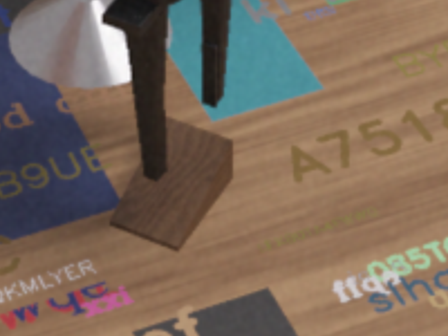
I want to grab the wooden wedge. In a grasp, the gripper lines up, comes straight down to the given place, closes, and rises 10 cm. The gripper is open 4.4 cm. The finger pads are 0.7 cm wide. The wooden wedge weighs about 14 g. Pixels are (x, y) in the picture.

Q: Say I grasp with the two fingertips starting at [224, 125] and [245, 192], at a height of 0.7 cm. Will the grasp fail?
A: Yes.
